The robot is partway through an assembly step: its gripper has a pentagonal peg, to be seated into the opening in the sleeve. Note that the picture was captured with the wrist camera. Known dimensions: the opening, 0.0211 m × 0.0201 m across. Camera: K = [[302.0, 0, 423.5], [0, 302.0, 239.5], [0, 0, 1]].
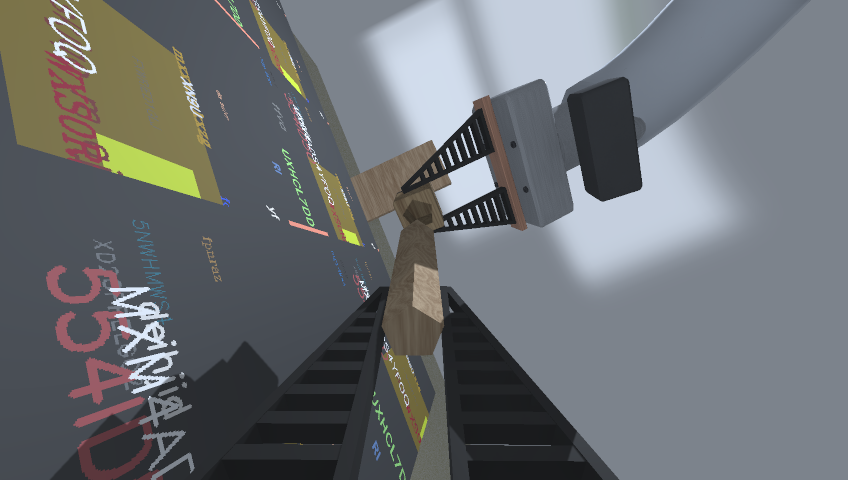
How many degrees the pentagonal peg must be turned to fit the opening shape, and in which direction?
21° counterclockwise
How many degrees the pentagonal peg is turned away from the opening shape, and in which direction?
21° clockwise
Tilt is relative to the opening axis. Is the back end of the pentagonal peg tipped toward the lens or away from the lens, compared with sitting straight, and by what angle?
Toward the lens, 2°
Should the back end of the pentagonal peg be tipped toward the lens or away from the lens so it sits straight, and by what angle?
Away from the lens, 2°
